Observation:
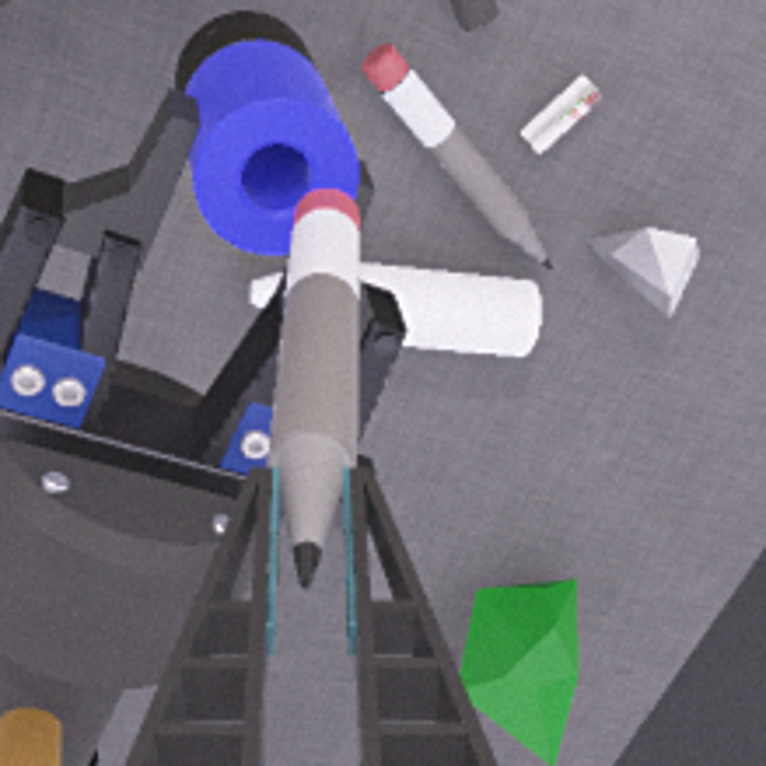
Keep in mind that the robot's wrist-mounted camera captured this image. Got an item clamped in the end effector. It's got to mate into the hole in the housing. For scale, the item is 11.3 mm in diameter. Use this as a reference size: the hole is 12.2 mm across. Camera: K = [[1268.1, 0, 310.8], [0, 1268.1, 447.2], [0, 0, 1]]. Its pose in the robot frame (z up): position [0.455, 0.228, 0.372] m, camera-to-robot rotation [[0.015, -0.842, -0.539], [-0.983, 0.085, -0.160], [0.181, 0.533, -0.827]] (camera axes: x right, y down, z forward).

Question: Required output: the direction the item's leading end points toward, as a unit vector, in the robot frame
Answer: [0.04, -0.21, -0.98]
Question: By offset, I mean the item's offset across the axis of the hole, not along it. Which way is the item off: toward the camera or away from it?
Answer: Away from the camera, 9 mm.
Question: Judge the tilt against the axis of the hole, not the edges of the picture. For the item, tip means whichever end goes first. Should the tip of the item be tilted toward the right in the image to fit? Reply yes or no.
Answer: no
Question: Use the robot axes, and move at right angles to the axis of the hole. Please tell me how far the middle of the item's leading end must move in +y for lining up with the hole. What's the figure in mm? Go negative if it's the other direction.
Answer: 8
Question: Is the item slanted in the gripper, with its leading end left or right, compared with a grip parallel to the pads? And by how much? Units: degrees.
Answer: right, 2 deg
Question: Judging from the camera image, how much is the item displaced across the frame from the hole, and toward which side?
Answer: 6 mm toward the right
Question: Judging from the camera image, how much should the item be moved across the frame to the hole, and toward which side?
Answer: 6 mm toward the left
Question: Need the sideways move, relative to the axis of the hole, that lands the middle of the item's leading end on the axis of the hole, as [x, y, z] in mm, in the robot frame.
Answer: [6.1, 8.4, 0.0]
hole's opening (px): (277, 180)
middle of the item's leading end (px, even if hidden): (326, 216)
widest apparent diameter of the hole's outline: 71 px
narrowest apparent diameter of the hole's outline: 66 px
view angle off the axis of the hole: 24 deg
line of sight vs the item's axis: 25 deg
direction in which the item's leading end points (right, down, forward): [0.03, -0.57, 0.82]
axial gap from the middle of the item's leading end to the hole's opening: 2 mm
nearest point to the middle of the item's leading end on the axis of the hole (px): (279, 184)
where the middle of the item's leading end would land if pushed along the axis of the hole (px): (325, 211)
